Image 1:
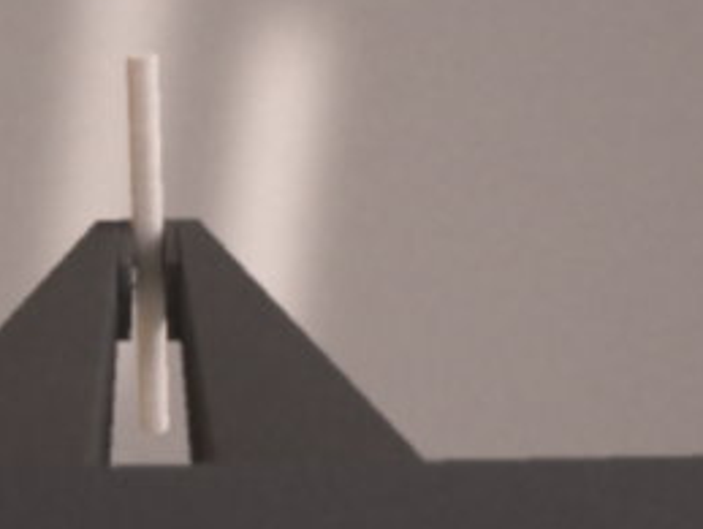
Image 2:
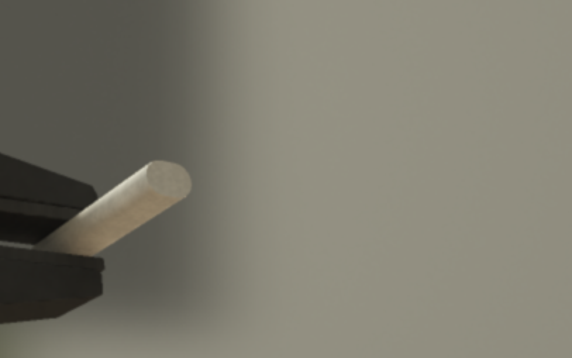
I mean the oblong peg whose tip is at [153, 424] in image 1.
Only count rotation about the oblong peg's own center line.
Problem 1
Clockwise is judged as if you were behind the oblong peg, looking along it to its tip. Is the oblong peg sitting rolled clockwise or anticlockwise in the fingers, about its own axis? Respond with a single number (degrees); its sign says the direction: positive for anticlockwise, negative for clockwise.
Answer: 1
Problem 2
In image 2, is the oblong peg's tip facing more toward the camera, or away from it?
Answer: toward
